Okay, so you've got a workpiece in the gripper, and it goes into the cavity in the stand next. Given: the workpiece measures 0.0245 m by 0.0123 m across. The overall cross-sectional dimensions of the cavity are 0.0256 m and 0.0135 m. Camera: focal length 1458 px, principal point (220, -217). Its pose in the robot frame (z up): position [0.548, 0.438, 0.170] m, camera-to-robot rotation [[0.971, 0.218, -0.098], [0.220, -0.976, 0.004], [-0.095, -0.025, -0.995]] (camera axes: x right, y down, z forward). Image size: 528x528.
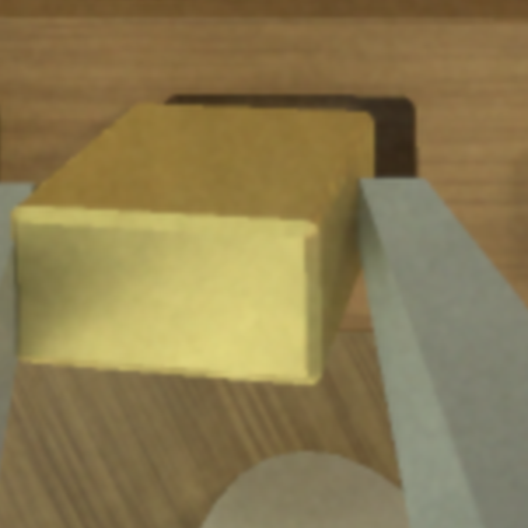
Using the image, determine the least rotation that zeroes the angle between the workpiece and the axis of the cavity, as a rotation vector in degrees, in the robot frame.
[-4, 7, 0]

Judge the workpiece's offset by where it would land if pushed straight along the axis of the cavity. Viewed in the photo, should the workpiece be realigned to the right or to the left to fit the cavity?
Right

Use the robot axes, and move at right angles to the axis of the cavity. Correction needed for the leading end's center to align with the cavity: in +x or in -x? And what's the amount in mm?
3.4 mm +x

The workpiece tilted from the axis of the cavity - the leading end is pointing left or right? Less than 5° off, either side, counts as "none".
Right

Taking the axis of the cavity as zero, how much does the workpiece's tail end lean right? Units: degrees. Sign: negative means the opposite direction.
-7

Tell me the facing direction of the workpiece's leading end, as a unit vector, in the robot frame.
[0.12, 0.08, -0.99]

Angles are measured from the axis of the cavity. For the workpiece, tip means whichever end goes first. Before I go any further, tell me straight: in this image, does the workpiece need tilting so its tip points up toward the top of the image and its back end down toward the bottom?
No

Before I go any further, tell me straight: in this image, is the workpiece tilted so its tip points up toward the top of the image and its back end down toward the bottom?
Yes

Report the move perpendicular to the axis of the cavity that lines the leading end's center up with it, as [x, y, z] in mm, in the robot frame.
[3.4, 0.7, 0.0]

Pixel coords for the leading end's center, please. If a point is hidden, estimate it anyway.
(252, 166)

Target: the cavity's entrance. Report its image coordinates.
(289, 162)

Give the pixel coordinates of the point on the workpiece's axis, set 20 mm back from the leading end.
(205, 232)

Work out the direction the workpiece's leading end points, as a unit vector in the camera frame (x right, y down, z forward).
[0.22, -0.03, 0.97]

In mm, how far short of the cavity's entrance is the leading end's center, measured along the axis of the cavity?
Can't tell exactly when looking along the axis: probably 0 to 7 mm. A side view would help.

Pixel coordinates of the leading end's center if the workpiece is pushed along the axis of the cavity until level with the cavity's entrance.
(254, 160)

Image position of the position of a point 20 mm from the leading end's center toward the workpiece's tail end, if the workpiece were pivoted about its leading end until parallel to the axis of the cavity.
(235, 222)
